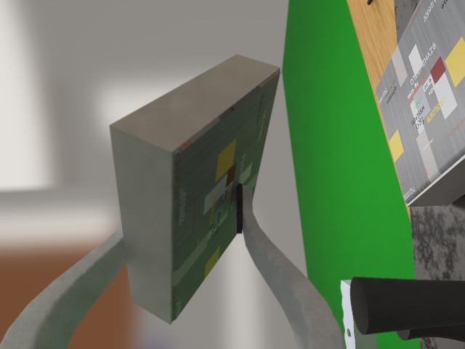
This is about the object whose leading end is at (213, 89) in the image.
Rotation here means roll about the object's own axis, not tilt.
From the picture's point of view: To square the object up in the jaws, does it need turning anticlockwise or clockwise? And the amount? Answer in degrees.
28° anticlockwise
